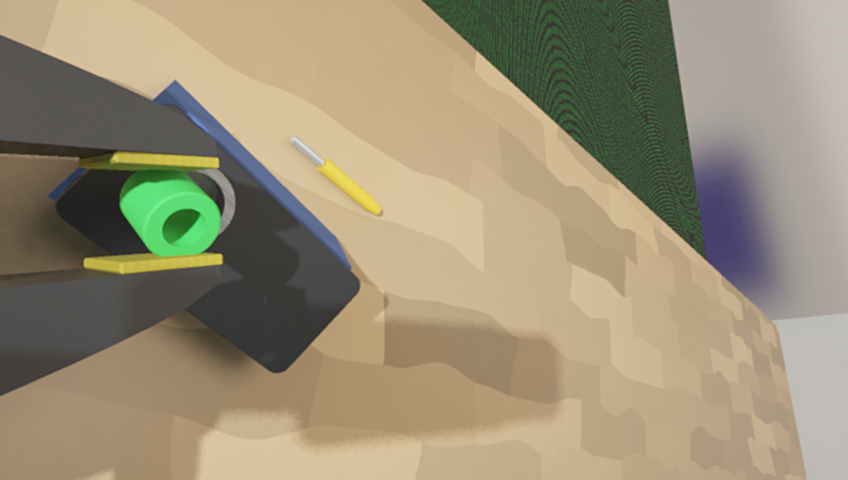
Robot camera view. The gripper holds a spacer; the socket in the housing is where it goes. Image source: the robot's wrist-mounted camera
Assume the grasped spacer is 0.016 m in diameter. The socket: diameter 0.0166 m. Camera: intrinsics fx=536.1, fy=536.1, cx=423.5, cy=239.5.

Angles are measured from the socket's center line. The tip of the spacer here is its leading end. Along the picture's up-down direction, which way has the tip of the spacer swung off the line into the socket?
Upward
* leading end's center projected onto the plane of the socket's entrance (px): (157, 189)
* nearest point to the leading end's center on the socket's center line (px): (195, 212)
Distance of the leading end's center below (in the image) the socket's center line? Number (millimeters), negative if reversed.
-4
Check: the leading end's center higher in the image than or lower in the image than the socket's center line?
higher
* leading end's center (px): (158, 197)
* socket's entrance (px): (191, 202)
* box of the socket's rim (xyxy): [156, 171, 224, 233]
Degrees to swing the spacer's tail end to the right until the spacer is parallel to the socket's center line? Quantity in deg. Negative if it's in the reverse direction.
-15.0
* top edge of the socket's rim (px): (188, 170)
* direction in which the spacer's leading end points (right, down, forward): [-0.65, -0.45, 0.61]
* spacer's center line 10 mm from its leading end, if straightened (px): (159, 204)
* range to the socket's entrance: 15.2 cm
